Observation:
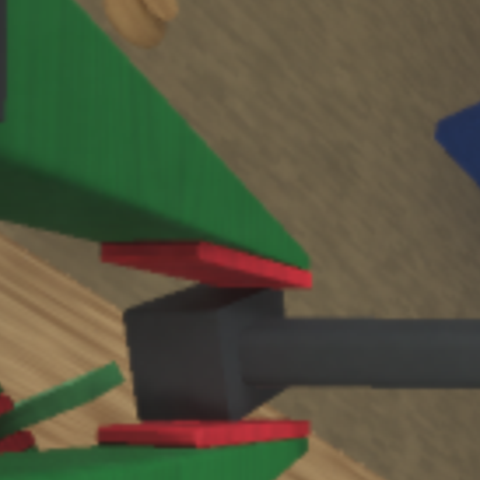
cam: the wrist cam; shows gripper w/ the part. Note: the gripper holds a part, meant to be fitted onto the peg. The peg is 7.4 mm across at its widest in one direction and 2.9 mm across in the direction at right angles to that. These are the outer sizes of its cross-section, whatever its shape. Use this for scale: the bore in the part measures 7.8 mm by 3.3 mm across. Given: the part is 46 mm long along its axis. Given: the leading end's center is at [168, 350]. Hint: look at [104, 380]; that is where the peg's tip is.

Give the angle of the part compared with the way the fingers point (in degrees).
90°
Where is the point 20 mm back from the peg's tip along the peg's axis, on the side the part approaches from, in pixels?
[234, 325]
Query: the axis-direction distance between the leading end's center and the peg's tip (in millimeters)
8.1 mm
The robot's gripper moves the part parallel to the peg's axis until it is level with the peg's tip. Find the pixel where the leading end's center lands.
[118, 371]
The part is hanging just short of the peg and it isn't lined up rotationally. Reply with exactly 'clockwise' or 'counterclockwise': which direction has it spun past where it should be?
clockwise
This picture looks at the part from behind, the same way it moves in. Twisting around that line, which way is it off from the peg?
Clockwise.
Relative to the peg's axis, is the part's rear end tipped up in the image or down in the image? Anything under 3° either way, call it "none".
down
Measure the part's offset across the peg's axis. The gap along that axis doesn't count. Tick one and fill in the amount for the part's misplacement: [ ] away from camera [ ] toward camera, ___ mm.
Away from camera, 3.3 mm
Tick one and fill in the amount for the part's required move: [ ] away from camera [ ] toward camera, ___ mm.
Toward camera, 3.3 mm
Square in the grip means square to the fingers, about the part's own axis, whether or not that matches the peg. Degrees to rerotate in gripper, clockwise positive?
+16°
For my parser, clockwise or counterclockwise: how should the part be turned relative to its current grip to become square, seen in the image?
clockwise
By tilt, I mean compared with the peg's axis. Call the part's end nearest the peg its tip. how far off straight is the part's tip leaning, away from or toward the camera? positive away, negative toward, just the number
-3°
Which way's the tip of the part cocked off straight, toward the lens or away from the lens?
Toward
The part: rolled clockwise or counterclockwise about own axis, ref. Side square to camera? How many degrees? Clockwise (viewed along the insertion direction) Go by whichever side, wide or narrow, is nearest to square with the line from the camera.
counterclockwise, 14°
